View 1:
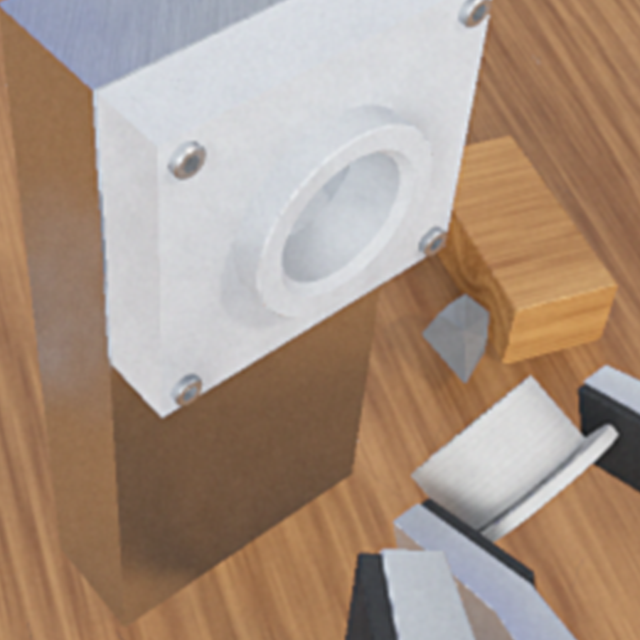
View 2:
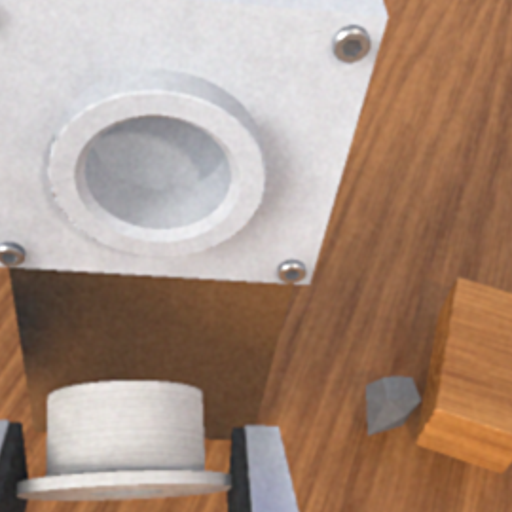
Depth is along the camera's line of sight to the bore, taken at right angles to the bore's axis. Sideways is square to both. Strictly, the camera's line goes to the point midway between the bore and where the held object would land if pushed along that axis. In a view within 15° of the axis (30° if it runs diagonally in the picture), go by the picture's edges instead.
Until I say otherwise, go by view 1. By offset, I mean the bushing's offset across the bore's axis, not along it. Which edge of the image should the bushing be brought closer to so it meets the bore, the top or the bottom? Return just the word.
top

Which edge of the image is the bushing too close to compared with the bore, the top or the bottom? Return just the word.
bottom

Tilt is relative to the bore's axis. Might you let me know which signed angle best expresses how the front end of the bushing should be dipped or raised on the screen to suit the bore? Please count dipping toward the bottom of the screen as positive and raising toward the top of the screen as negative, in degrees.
+8°

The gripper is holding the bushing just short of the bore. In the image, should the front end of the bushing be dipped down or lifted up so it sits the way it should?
down

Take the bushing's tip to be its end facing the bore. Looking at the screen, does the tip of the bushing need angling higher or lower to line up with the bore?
Lower

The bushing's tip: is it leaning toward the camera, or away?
toward

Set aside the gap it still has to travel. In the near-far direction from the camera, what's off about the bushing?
It's too far from the camera.

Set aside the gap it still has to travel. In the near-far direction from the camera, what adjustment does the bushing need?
Move it nearer the camera.
